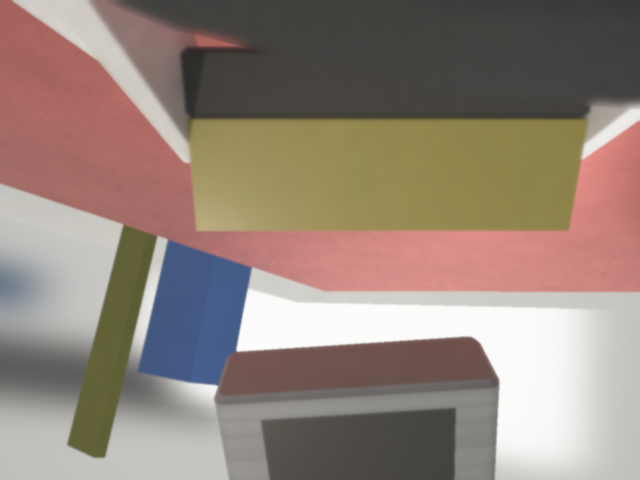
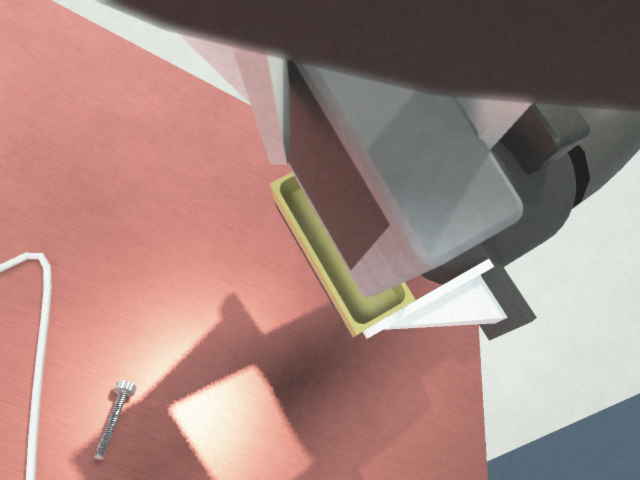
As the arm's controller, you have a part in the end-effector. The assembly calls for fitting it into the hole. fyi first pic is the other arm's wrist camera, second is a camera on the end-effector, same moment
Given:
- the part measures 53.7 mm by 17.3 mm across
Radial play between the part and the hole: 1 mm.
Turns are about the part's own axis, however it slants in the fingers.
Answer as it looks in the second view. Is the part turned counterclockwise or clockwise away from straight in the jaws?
counterclockwise
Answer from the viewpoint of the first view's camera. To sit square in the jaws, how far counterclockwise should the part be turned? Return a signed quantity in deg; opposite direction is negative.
29.2
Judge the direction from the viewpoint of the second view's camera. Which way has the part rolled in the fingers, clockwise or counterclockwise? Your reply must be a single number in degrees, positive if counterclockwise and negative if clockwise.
29.2
